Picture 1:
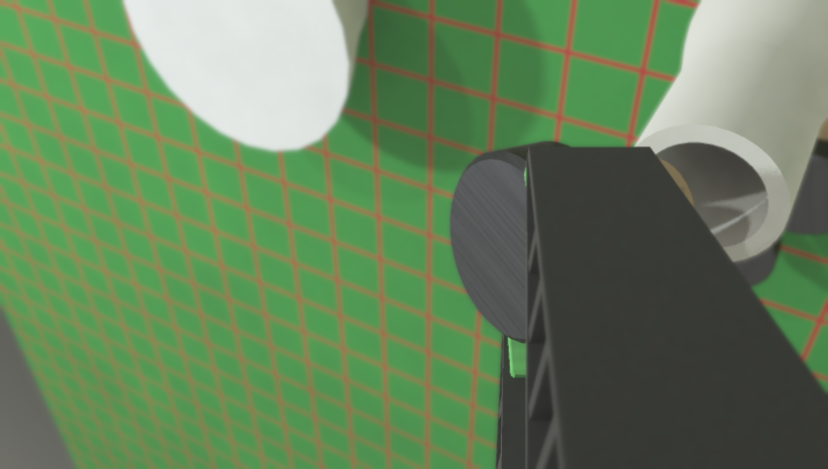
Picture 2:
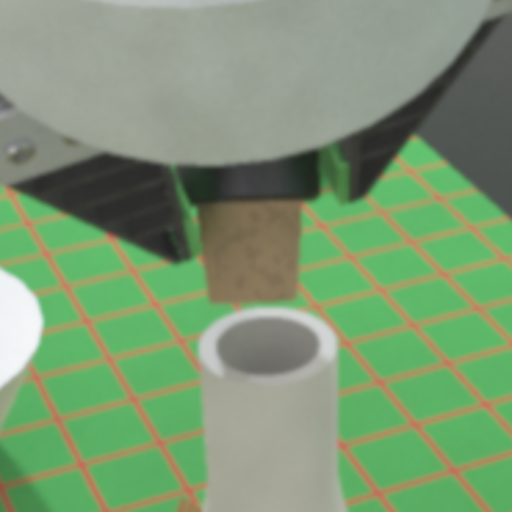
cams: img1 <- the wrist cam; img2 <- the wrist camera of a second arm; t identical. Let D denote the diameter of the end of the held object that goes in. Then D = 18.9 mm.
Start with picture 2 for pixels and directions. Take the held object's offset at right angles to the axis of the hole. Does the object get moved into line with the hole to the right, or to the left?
right
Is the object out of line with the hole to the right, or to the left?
left
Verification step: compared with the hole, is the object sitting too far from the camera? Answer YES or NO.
YES
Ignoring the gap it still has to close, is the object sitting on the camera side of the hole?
No
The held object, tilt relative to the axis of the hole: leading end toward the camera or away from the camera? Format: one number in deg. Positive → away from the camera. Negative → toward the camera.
-31
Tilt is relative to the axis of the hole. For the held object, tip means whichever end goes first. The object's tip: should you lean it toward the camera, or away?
away
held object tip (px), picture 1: (651, 208)
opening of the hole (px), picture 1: (701, 197)
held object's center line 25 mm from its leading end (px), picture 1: (522, 244)
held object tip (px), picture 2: (253, 302)
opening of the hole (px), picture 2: (267, 345)
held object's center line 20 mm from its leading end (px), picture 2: (248, 192)
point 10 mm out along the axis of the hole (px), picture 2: (266, 299)
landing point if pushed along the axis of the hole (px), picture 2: (254, 329)
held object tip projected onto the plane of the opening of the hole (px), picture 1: (663, 186)
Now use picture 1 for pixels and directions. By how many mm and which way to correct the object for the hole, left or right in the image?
5.7 mm right
